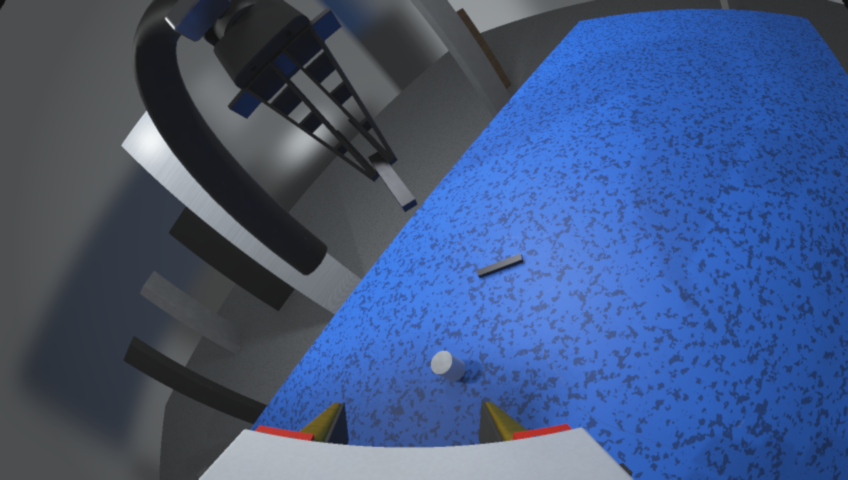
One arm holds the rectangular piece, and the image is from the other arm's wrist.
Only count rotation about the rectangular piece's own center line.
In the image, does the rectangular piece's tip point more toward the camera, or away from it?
Toward
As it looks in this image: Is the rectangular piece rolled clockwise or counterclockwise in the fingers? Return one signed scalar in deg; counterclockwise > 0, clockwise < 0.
-13
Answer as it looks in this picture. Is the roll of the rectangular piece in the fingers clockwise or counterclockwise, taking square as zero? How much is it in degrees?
Clockwise, 13°
